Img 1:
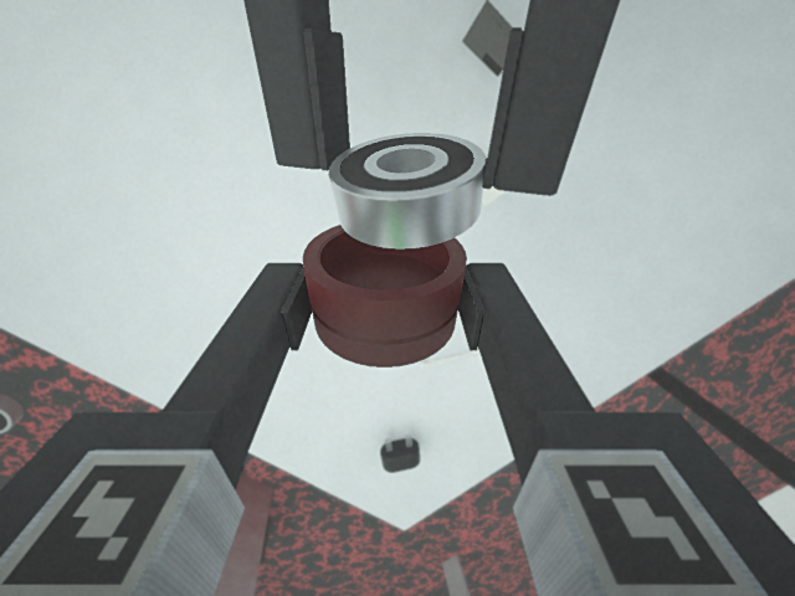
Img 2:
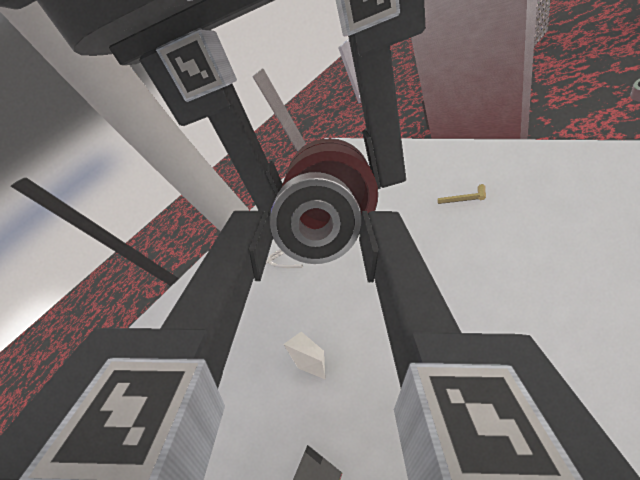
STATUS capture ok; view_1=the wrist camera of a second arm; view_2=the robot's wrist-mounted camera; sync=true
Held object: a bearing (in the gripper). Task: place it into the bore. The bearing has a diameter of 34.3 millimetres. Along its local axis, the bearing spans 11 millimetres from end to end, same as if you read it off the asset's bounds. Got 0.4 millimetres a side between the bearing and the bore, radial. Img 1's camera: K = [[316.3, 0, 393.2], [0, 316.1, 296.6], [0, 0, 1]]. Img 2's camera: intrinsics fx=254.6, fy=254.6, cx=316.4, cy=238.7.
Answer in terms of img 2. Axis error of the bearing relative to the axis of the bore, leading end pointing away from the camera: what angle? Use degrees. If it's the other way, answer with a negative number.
8.9
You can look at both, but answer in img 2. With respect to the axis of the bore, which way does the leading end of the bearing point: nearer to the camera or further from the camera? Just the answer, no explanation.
Further
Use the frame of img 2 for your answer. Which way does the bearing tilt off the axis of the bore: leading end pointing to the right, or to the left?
Left
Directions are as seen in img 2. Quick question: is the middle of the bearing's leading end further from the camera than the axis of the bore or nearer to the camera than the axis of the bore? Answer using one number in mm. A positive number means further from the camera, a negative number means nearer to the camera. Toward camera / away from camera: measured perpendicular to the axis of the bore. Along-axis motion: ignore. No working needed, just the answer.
0.1
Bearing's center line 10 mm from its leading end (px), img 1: (406, 165)
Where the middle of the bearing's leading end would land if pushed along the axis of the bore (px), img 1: (406, 254)
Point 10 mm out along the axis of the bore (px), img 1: (385, 216)
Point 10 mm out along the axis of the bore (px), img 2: (329, 210)
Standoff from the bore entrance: 13.3 mm
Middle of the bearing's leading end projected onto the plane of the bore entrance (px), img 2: (315, 200)
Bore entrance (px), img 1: (385, 250)
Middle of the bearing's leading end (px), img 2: (314, 214)
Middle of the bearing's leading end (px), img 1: (408, 206)
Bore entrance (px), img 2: (329, 200)
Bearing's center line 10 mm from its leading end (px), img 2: (315, 223)
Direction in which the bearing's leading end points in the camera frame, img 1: [0.09, 0.70, 0.70]
